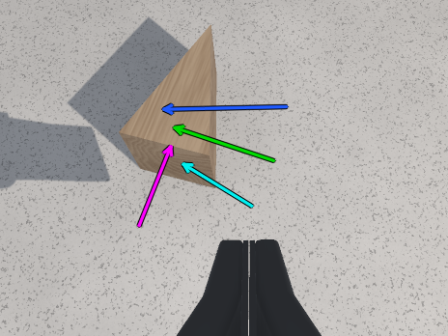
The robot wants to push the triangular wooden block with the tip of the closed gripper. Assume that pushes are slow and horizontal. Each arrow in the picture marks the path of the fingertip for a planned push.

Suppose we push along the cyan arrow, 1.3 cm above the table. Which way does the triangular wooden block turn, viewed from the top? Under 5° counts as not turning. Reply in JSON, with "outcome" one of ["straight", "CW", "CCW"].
{"outcome": "CW"}
